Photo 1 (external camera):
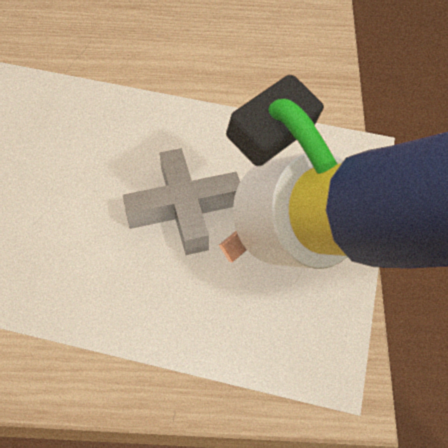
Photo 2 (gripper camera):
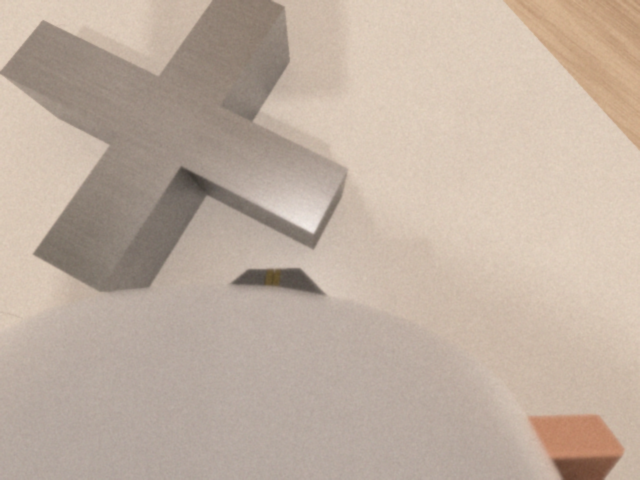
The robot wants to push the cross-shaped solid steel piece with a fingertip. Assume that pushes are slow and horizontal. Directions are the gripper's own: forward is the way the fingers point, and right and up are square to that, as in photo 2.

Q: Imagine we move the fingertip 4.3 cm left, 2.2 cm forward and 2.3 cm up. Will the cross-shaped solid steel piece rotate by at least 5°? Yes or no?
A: Yes

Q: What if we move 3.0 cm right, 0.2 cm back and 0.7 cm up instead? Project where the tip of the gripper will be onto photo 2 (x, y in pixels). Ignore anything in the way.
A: (395, 263)

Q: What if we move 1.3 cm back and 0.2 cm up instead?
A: (270, 311)

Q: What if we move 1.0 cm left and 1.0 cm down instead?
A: (241, 312)

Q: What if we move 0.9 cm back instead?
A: (272, 305)
